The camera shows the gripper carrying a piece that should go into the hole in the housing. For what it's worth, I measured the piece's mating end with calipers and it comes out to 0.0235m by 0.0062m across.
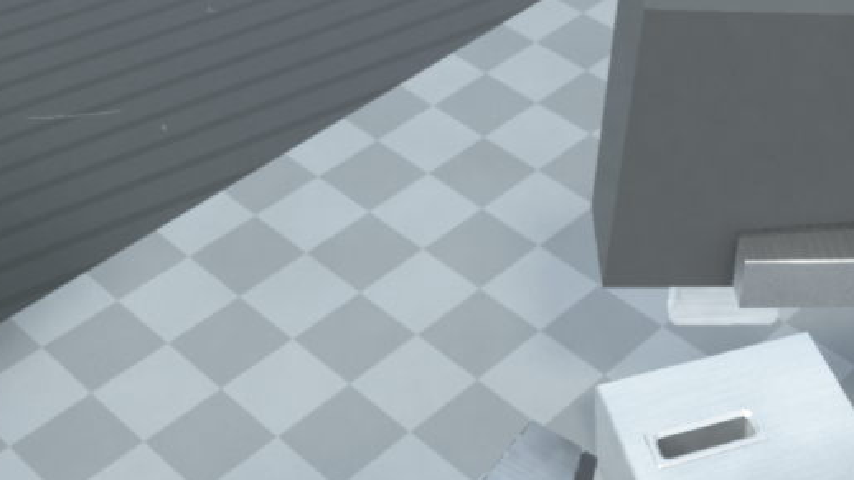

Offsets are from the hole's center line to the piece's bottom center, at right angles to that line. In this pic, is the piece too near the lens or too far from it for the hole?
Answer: Too far

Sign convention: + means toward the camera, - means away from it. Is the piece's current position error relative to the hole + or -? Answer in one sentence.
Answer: The error is -.

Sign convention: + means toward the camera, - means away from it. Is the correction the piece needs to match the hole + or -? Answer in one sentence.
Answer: The correction is +.

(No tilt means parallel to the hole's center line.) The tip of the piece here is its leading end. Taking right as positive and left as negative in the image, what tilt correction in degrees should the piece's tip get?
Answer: 6°

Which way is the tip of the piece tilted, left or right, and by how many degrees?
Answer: Left, 6 degrees

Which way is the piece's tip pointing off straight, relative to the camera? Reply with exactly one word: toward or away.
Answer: away

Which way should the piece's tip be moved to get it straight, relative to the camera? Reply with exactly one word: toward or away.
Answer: toward

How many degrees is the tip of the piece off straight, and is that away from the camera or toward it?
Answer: 2°, away from the camera

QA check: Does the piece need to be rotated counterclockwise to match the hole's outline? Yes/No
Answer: Yes
